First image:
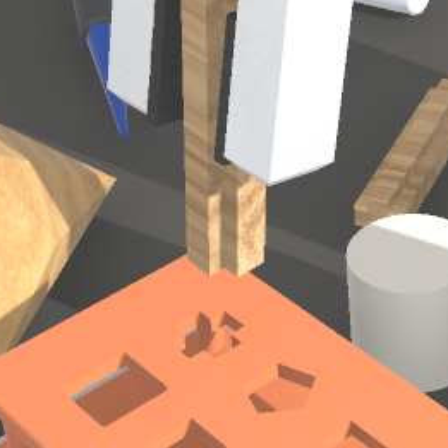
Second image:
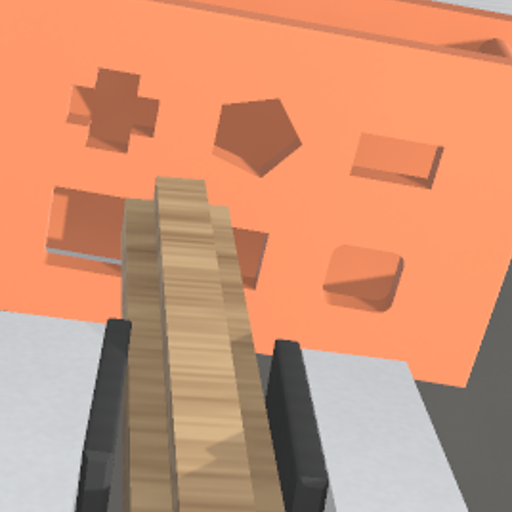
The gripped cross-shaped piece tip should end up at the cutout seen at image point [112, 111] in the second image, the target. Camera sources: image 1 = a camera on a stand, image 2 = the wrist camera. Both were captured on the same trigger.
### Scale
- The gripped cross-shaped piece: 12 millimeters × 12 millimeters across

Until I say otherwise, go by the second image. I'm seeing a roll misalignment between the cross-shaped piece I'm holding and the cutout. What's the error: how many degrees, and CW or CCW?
3° CCW

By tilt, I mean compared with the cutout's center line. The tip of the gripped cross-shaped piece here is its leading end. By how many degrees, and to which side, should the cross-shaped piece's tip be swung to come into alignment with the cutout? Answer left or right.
6 degrees, right

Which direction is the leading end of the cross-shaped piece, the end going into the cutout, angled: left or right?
left

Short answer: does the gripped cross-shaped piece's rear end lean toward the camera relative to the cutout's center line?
Yes

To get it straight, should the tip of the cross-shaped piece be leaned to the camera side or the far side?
Lean it 2° to the camera side.

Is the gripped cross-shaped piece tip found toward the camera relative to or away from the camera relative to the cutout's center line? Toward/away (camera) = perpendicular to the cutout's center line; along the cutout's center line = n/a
Away

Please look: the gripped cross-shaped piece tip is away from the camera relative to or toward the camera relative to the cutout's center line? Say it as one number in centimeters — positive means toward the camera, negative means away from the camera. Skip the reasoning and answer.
-0.10
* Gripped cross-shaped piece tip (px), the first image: (226, 254)
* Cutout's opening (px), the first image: (207, 334)
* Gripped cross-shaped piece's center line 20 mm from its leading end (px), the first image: (225, 158)
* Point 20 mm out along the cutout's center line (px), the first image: (196, 243)
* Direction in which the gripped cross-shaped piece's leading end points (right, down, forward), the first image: [-0.03, 0.83, 0.55]
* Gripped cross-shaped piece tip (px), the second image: (174, 220)
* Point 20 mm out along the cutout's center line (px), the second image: (94, 183)
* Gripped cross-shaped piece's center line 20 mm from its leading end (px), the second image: (183, 322)
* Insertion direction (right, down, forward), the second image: [0.04, -0.41, 0.91]
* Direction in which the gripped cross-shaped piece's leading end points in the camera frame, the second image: [-0.07, -0.41, 0.91]
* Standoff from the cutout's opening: 2.36 cm
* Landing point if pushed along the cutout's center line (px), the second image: (183, 130)
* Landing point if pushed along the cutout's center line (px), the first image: (238, 363)
